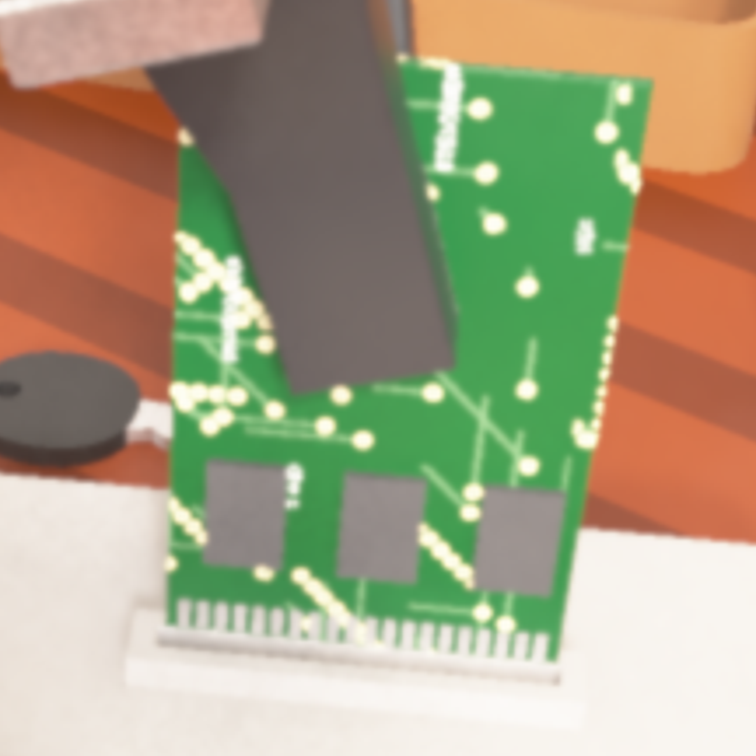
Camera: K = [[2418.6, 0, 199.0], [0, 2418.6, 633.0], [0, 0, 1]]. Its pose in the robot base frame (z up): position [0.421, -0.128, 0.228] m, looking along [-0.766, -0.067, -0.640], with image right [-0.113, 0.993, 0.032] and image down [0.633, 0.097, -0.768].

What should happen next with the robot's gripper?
It's lined up and straight, so guide it straight in.
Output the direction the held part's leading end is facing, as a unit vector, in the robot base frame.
[0.00, 0.00, -1.00]
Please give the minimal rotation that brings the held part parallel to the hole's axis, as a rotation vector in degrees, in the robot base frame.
[0, 0, 0]
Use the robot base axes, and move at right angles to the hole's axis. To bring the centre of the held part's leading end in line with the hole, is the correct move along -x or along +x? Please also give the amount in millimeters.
0.3 mm +x
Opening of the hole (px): (356, 655)
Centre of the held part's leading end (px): (360, 641)
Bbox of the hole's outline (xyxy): [155, 627, 558, 684]
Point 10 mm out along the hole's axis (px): (363, 583)
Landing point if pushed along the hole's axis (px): (359, 654)
